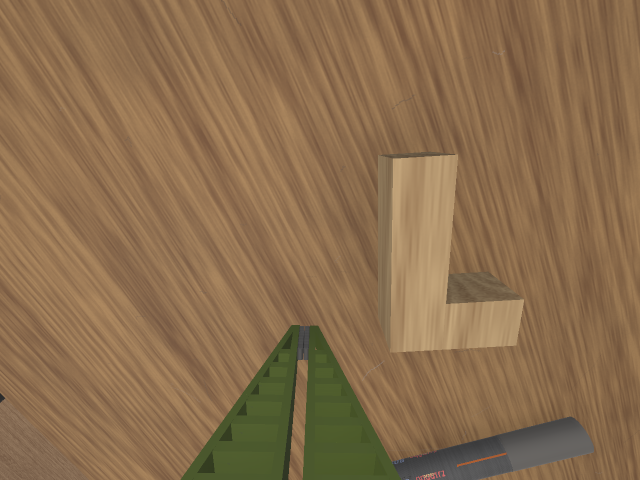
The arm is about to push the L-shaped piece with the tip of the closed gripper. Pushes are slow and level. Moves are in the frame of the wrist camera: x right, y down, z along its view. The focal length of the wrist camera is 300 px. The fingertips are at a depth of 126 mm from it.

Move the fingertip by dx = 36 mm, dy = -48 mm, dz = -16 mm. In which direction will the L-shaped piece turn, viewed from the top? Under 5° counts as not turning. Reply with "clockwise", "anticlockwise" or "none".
clockwise

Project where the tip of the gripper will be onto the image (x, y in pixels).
(401, 213)

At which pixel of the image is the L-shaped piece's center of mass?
(426, 268)
